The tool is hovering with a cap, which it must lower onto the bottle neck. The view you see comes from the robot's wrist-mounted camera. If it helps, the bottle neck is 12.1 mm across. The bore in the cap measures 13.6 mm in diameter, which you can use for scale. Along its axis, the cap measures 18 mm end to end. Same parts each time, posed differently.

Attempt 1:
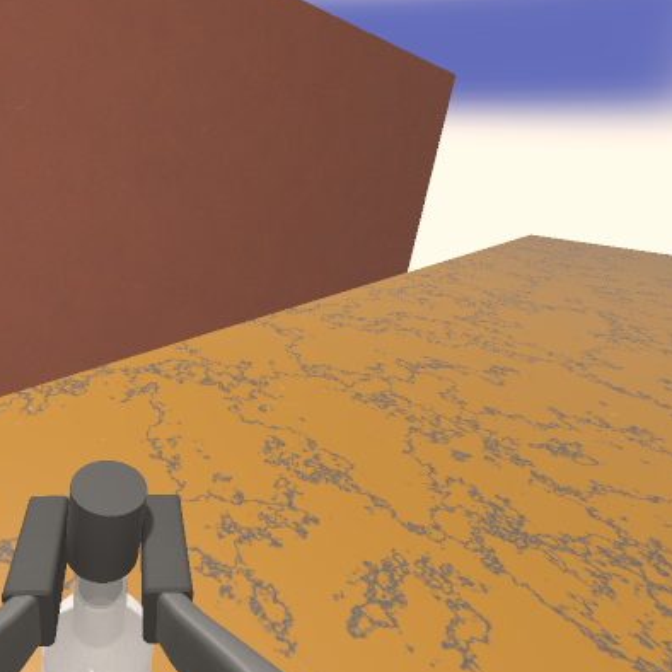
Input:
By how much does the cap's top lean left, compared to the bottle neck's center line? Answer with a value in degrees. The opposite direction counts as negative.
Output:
-3
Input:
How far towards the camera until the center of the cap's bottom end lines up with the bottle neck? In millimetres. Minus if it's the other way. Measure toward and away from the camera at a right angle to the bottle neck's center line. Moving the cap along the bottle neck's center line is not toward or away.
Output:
2
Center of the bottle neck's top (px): x=100, y=584
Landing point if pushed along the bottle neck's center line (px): x=100, y=575

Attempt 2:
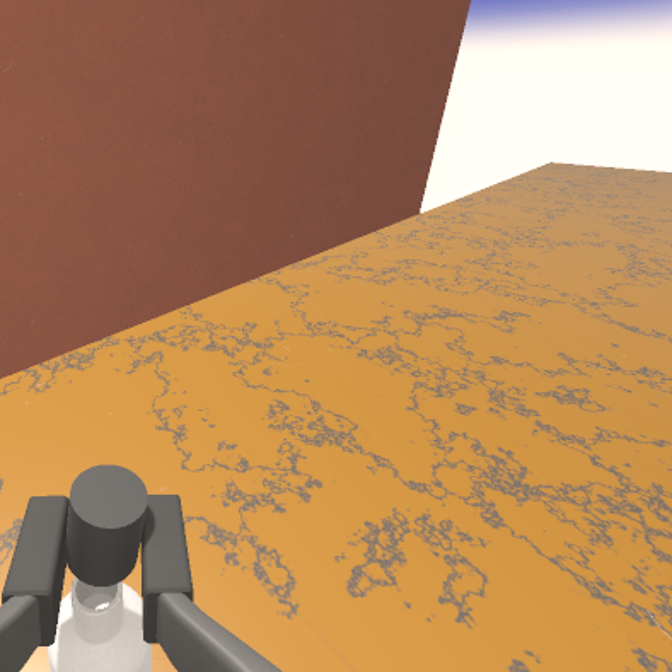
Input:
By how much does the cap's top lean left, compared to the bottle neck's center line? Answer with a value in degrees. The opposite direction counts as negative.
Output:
-7
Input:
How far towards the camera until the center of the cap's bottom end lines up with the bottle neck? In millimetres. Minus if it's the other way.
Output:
0
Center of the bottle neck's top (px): x=96, y=587
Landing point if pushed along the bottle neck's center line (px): x=103, y=584

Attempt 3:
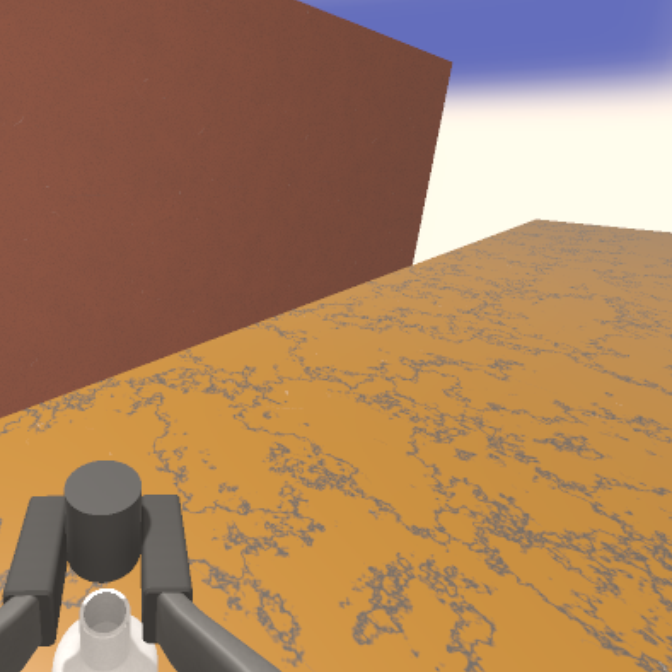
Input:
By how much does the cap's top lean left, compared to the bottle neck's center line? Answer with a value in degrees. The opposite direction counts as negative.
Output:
0
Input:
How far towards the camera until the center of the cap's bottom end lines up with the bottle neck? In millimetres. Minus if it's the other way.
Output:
0
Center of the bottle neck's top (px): x=105, y=611
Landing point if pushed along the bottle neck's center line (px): x=105, y=611

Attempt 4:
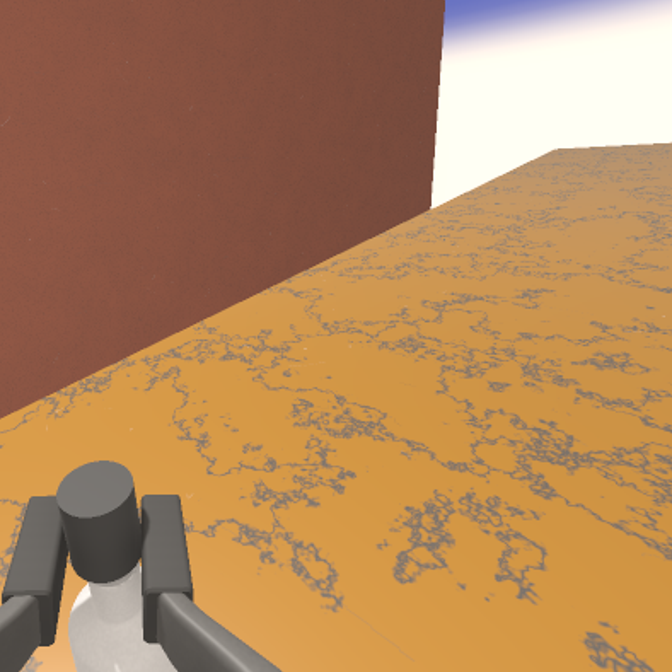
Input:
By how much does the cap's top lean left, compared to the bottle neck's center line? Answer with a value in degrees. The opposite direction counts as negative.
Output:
0
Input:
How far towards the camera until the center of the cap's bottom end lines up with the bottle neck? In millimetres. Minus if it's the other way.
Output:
0
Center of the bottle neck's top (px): x=112, y=562
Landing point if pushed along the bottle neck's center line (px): x=109, y=562

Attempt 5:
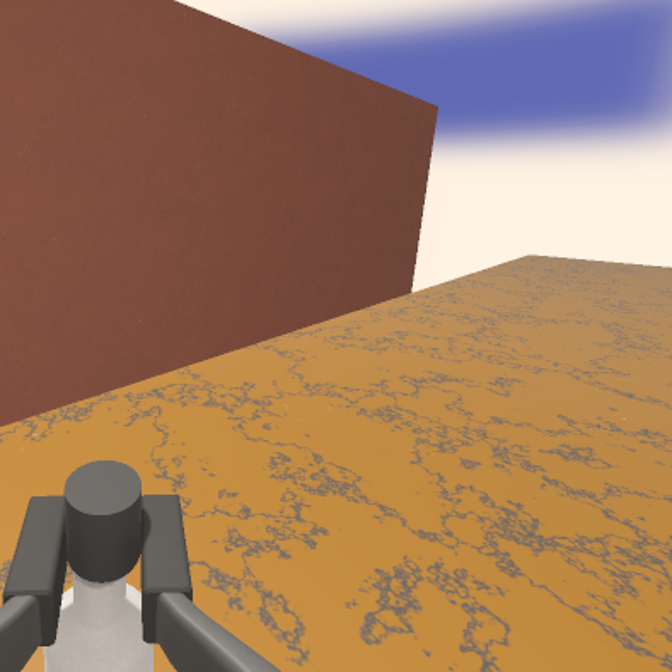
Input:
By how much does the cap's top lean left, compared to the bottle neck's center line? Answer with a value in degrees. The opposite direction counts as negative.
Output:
1
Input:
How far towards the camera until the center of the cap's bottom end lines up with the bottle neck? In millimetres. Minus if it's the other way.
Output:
-1
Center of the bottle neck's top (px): x=99, y=565
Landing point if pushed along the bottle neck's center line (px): x=104, y=569

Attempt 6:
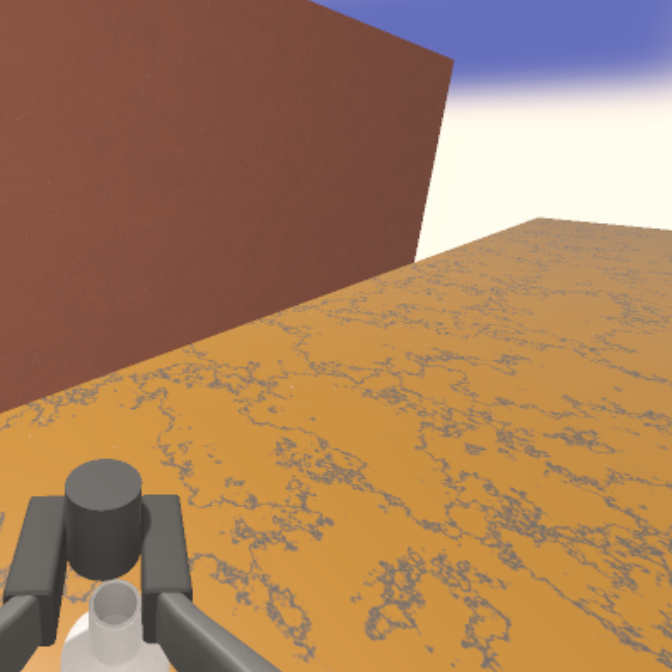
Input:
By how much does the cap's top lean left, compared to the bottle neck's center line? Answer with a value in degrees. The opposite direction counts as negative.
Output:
0
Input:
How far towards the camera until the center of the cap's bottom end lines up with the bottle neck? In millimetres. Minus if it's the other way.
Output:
3
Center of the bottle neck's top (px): x=115, y=602
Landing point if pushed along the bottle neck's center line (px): x=104, y=592

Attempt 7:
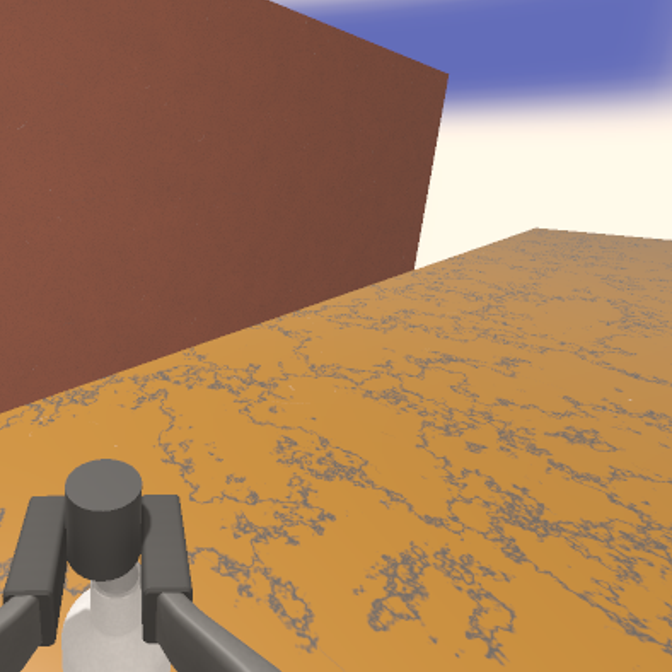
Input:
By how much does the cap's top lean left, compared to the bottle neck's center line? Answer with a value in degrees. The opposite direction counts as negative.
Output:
0
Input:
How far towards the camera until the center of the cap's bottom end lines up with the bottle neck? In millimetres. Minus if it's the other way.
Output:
0
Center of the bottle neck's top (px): x=116, y=574
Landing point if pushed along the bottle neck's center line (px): x=104, y=573

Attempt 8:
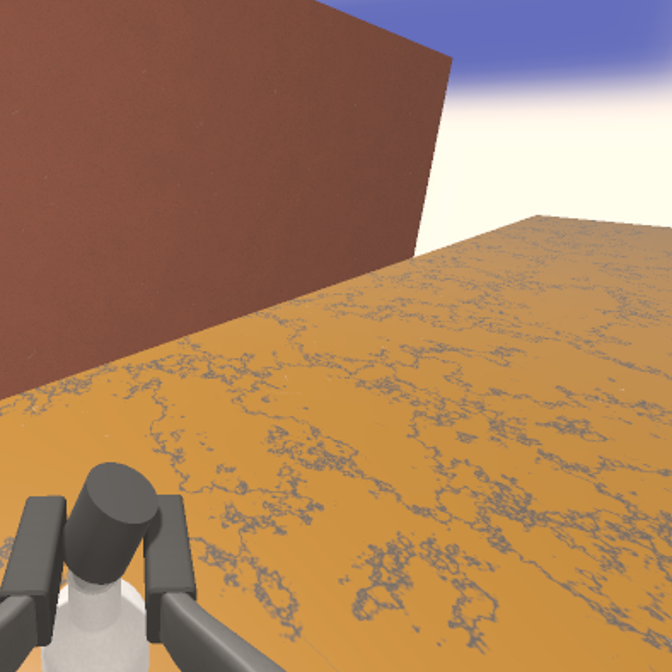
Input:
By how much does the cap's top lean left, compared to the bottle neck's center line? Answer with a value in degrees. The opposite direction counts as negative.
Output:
-21
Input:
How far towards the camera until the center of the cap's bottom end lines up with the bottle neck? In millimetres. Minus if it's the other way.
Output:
0
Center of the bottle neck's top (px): x=94, y=570
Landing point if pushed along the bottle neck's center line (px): x=94, y=569
